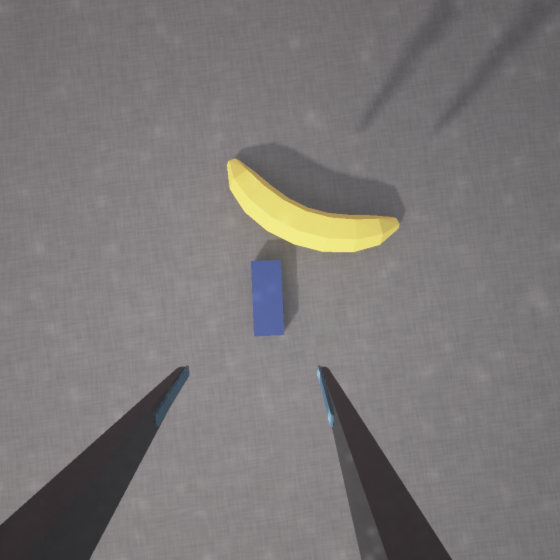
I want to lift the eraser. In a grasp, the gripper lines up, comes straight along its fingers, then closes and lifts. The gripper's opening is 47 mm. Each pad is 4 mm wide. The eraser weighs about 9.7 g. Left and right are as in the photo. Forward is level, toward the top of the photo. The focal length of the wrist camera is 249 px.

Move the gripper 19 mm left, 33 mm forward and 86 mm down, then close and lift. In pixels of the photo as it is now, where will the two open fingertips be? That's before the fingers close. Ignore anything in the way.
[208, 285] and [273, 285]

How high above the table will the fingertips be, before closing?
4 mm

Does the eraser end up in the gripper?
No

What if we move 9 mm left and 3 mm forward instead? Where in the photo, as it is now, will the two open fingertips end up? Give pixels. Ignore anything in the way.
[164, 361] and [291, 361]

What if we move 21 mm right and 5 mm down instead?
[248, 366] and [370, 366]

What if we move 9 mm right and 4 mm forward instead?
[214, 358] and [342, 358]

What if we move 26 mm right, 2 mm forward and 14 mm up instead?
[255, 377] and [406, 377]
